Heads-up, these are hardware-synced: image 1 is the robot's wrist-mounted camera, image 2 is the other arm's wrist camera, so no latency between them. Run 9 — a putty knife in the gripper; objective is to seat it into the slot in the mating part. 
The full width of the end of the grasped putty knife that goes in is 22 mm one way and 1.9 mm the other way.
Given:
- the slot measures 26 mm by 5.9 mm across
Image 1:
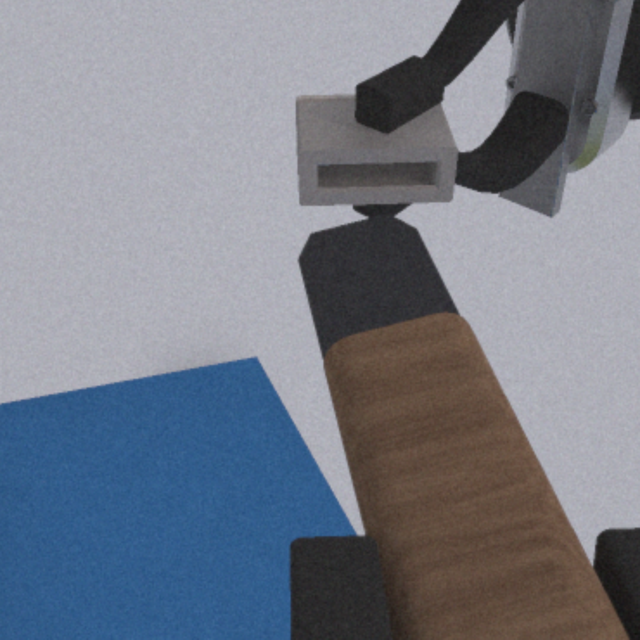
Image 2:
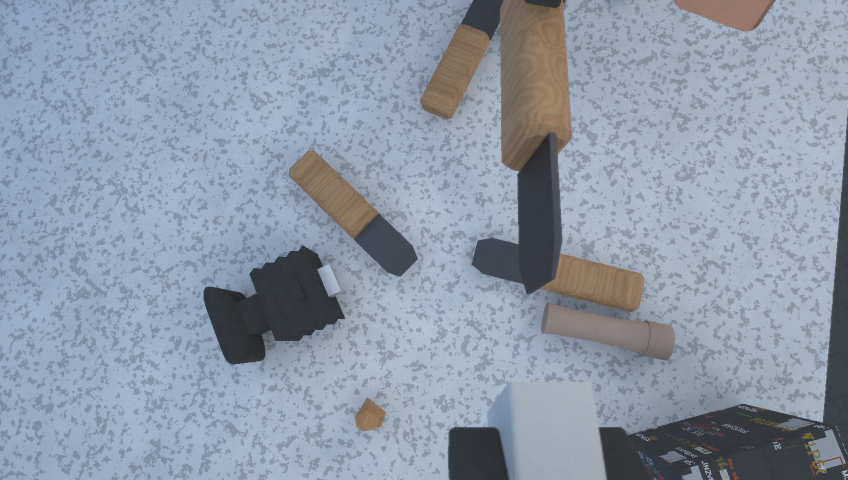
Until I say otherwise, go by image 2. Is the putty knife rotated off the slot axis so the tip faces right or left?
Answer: left
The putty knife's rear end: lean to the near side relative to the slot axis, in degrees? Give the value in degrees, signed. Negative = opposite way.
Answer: 6
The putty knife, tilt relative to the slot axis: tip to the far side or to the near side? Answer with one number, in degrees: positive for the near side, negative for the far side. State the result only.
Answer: -6
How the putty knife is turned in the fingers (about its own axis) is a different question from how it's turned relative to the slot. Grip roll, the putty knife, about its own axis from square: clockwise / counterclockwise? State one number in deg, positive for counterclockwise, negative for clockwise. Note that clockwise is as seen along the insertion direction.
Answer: 11
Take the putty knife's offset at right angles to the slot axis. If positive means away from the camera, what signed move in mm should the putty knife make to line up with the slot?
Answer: -9.5 mm
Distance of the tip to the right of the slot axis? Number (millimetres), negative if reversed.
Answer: 4.5
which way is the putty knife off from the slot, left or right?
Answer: right
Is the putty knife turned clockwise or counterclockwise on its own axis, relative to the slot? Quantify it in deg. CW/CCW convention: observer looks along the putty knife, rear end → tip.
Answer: counterclockwise, 11°
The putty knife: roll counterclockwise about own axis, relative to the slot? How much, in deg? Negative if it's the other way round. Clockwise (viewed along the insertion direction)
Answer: 11
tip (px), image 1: (349, 225)
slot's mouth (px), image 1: (377, 177)
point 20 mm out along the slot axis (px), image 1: (387, 229)
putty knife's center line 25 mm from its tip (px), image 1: (379, 305)
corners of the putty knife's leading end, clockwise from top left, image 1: (310, 233), (388, 213), (388, 217), (311, 237)
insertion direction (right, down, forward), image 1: [-0.02, -0.58, 0.82]
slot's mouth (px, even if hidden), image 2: (531, 399)
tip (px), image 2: (540, 286)
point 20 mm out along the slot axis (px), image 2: (522, 305)
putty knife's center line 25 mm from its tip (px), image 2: (536, 194)
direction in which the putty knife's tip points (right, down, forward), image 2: [-0.05, 0.93, -0.35]
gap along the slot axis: 27.8 mm
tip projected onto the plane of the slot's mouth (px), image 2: (554, 406)
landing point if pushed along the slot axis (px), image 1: (339, 151)
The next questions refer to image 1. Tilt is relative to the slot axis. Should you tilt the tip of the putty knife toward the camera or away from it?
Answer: toward
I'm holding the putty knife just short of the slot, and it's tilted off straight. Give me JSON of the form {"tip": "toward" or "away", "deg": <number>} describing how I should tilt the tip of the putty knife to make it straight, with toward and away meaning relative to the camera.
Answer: {"tip": "toward", "deg": 2}
